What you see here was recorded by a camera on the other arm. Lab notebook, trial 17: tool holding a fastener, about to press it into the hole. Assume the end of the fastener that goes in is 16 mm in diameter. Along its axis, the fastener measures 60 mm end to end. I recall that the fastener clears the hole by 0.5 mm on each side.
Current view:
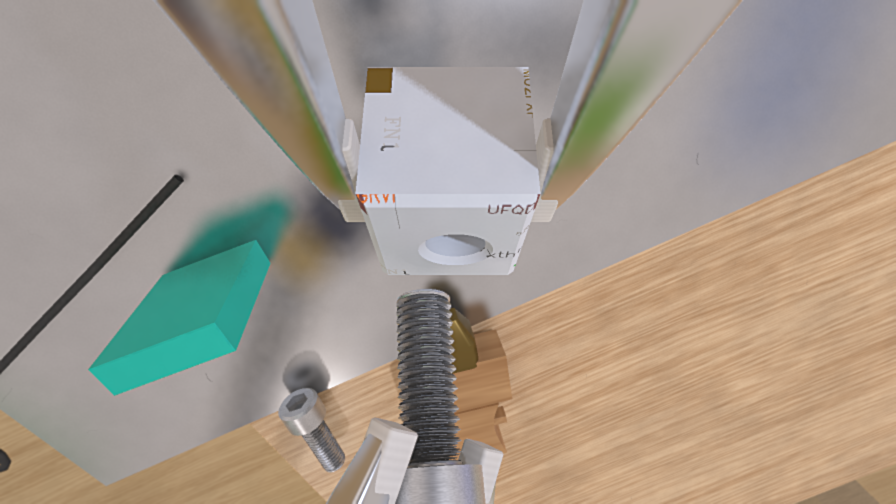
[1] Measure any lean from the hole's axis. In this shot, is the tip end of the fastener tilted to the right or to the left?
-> It's tilted to the left.

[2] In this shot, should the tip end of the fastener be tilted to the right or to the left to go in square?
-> It should be tilted to the right.

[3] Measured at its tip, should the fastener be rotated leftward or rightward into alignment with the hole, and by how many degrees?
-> Rightward, 4°

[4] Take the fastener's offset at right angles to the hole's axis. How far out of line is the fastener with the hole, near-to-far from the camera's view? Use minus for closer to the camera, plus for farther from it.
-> +9 mm

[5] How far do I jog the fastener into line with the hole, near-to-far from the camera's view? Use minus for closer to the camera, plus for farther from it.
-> -9 mm

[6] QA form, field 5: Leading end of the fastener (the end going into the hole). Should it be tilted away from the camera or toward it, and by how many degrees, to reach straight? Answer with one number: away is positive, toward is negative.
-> -4°

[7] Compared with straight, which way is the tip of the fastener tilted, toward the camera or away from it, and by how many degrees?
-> Away from the camera, 4°

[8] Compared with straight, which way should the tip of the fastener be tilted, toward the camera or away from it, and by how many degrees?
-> Toward the camera, 4°

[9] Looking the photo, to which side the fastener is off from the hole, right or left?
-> Left
